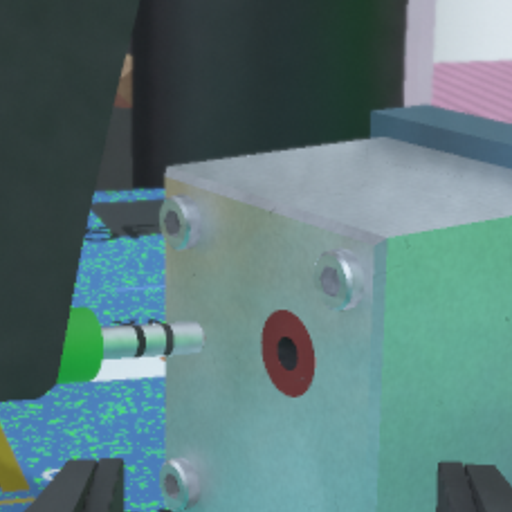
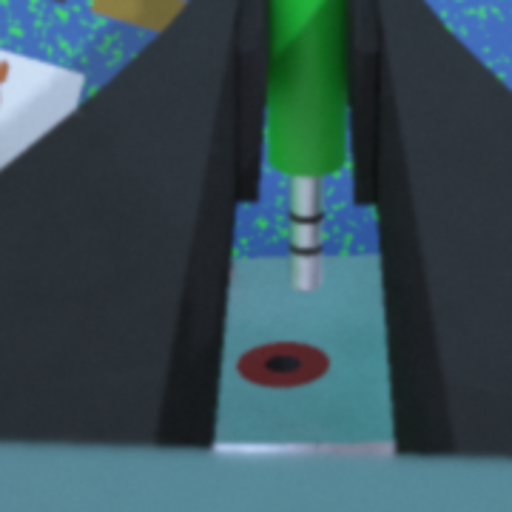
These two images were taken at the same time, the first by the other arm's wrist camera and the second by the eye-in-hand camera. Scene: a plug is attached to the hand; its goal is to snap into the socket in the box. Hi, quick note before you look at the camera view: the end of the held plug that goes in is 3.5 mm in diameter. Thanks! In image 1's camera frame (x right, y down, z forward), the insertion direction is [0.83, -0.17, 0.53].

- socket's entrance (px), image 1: (287, 353)
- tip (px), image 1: (199, 337)
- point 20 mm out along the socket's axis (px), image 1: (135, 385)
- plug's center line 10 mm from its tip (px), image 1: (118, 342)
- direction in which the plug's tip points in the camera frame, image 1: [0.86, -0.06, 0.51]
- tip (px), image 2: (305, 285)
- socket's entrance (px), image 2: (283, 364)
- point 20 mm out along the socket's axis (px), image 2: (273, 182)
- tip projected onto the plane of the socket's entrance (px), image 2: (310, 377)
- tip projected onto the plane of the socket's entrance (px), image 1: (272, 322)
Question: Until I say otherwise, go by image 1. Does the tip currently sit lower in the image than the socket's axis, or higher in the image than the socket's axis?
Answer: higher
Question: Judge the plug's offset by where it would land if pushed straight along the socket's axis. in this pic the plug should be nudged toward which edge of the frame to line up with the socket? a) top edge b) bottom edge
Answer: b
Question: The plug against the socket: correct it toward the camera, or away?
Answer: toward the camera
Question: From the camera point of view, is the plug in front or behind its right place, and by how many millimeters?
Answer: Behind, 1.6 mm
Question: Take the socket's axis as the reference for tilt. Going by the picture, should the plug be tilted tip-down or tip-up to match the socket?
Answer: tip-up
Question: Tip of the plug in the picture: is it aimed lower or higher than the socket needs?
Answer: lower
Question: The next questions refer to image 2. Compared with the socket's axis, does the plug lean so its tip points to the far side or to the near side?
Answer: far side
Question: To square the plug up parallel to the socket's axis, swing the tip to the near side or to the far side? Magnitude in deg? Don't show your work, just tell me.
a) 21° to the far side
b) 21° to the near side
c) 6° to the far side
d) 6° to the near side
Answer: d
